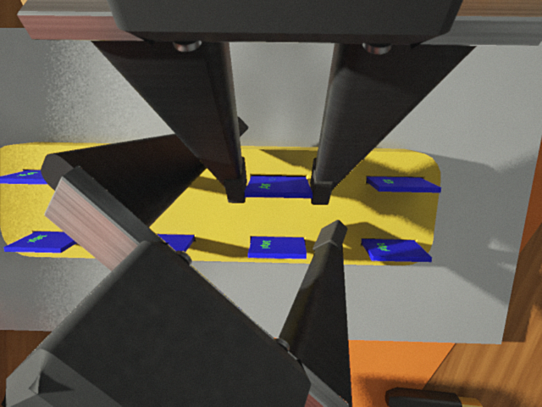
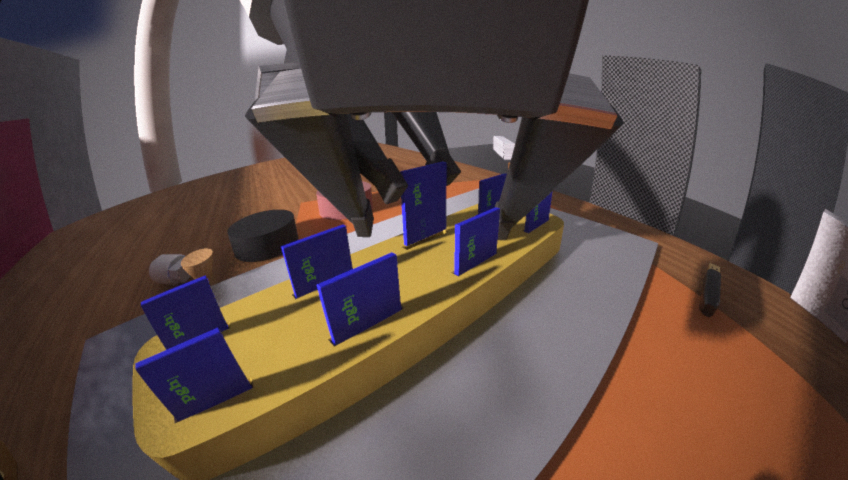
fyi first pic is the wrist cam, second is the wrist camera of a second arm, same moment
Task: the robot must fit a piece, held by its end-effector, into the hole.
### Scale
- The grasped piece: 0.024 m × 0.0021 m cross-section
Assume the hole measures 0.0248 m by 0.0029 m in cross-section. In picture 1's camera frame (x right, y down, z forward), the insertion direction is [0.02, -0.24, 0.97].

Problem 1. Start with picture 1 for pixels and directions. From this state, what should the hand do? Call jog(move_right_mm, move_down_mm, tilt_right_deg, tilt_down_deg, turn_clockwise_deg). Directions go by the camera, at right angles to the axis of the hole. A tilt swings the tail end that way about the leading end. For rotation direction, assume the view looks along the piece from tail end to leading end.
jog(0.1, -0.2, 0, 0, 0)
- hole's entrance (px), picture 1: x=279, y=178
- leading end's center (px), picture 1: x=278, y=179
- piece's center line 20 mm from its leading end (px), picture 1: x=278, y=188
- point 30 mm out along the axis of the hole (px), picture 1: x=278, y=192
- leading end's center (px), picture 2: x=426, y=236
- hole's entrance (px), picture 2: x=426, y=238
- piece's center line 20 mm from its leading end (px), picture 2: x=425, y=194
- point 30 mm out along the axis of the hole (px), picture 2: x=424, y=173
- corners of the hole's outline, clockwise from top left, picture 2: x=402, y=247, x=443, y=229, x=447, y=231, x=407, y=249
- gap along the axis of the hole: 1.2 mm
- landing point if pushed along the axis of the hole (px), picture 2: x=426, y=239
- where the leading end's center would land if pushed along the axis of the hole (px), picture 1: x=278, y=178
